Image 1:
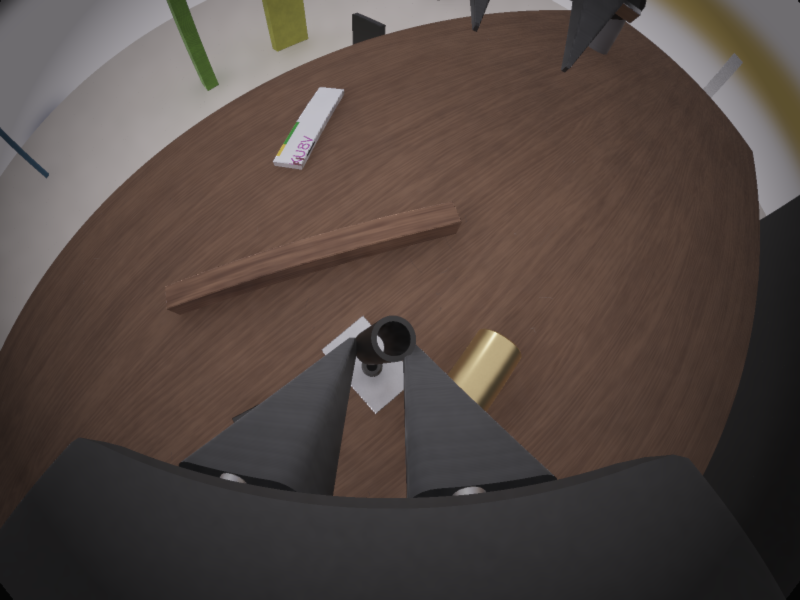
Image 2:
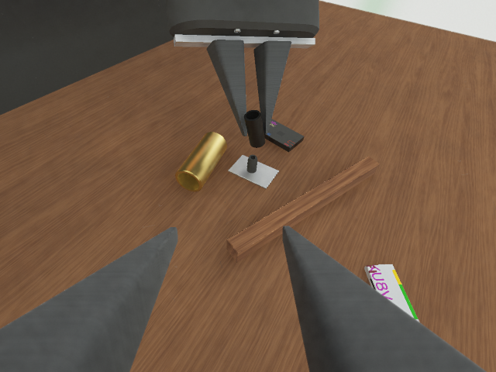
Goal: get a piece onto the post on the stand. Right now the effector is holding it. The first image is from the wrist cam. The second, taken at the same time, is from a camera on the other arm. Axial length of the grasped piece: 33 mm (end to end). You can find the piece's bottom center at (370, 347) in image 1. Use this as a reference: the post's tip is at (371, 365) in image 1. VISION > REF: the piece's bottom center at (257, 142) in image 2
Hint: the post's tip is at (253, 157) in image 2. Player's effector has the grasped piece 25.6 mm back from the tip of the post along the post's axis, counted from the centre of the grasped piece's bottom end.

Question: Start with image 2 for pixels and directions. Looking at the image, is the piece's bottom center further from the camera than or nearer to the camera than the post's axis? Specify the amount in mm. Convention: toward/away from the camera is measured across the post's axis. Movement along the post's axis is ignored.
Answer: Nearer, 6.2 mm

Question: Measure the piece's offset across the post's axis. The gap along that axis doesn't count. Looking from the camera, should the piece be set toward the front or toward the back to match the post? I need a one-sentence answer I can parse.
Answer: It should be set toward the back.

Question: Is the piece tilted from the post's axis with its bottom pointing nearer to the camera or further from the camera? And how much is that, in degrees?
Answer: Further, 5.2°

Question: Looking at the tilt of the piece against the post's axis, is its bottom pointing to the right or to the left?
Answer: Right

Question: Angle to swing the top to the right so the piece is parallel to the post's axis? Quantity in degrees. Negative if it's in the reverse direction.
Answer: 13.4
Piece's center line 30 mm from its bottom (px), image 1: (391, 339)
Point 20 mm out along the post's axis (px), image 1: (371, 363)
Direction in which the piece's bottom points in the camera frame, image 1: [-0.32, 0.25, 0.91]
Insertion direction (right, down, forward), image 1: [-0.07, 0.28, 0.96]
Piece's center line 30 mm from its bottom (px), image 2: (252, 117)
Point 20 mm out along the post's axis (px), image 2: (254, 142)
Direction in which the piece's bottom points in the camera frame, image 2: [0.17, 0.61, 0.78]
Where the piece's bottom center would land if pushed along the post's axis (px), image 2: (255, 161)
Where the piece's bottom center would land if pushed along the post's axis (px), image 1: (371, 352)
